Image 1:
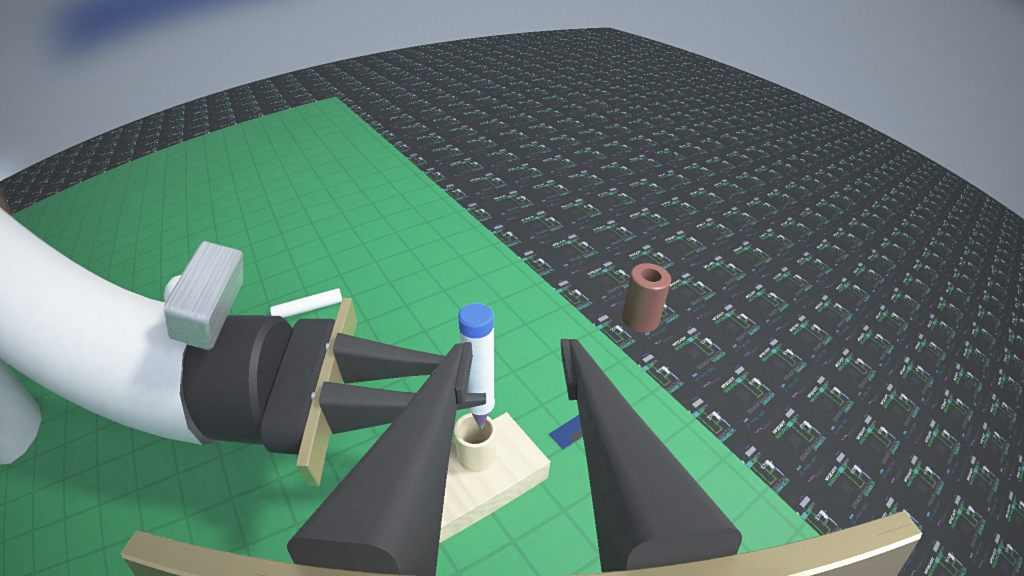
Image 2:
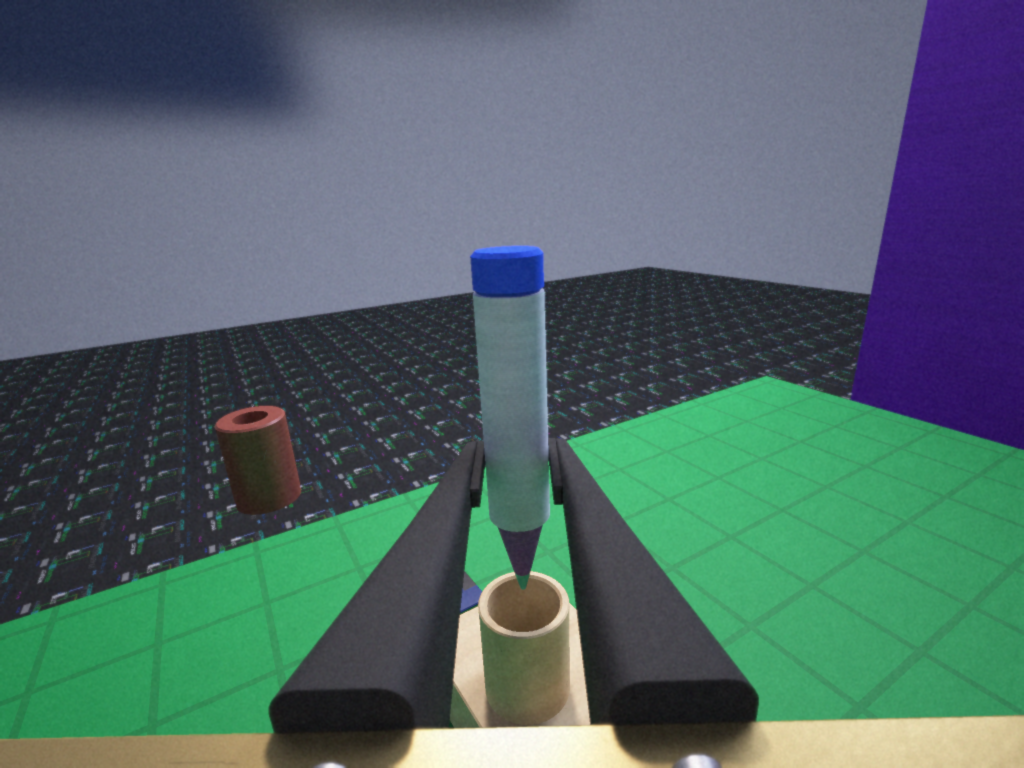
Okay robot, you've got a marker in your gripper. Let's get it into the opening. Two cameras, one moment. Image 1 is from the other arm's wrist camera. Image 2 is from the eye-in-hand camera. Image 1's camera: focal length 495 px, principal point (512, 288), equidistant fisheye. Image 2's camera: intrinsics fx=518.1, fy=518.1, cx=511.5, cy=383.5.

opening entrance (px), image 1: (474, 429)
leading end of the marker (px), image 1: (481, 427)
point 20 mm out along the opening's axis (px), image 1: (473, 409)
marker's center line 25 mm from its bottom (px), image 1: (479, 402)
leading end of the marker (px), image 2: (523, 587)
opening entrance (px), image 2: (523, 601)
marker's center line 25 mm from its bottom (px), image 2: (519, 509)
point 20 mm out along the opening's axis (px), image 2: (520, 538)
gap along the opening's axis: 1.3 mm
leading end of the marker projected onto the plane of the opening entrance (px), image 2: (523, 591)
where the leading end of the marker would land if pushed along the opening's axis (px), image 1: (481, 429)
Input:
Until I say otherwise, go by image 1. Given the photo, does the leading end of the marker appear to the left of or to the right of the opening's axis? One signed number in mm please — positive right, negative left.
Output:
+3.6
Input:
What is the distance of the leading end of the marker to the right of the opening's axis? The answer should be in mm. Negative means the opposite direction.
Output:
+3.6
